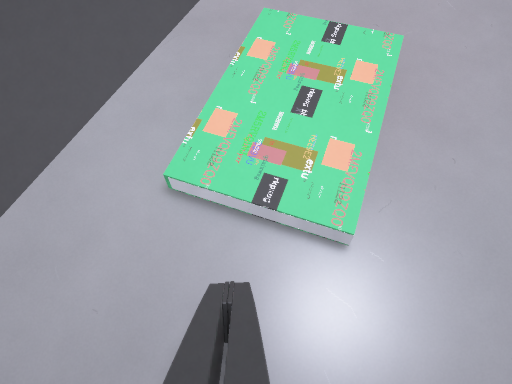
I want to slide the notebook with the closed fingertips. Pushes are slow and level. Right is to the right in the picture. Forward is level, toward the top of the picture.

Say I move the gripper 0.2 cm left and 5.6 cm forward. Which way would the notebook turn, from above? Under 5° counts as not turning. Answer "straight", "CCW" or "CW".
CW

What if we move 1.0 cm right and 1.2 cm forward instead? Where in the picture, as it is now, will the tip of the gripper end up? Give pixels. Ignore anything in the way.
(258, 268)
